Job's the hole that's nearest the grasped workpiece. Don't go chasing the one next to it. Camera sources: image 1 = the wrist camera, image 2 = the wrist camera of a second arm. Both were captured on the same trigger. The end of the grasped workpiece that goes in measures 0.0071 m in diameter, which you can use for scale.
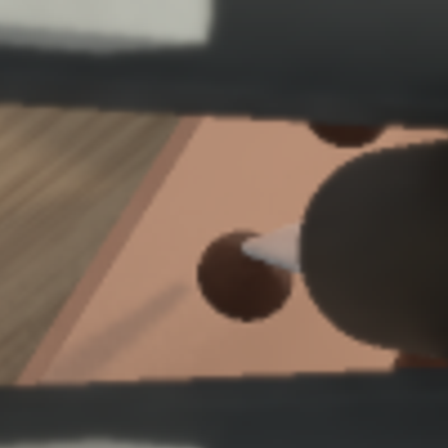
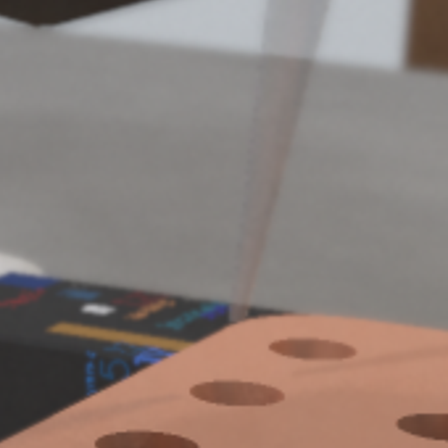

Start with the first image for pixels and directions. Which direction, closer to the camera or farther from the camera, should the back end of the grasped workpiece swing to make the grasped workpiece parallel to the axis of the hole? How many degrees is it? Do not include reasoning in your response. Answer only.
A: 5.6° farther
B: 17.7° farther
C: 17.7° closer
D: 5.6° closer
B
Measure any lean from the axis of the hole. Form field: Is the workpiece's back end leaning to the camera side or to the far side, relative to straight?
The back end leans 17.7° to the camera side.
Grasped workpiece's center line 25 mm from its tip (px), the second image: (288, 50)
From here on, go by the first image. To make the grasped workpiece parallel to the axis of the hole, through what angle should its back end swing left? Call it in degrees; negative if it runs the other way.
10.2
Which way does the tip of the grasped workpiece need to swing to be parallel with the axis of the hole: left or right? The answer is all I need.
Right
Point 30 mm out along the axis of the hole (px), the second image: (259, 37)
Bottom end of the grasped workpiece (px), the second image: (236, 318)
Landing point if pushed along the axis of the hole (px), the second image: (232, 392)
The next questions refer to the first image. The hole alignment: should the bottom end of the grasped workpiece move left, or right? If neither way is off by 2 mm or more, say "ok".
ok
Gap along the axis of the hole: 6.5 mm
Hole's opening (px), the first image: (245, 275)
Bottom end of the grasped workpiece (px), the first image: (250, 247)
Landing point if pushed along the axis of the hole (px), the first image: (240, 273)
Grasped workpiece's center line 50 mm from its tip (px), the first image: (402, 248)
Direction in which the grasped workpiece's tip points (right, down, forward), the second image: [-0.12, 0.75, 0.65]
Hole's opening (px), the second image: (237, 393)
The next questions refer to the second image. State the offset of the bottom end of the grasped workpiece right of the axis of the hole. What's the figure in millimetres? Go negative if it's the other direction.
-0.4
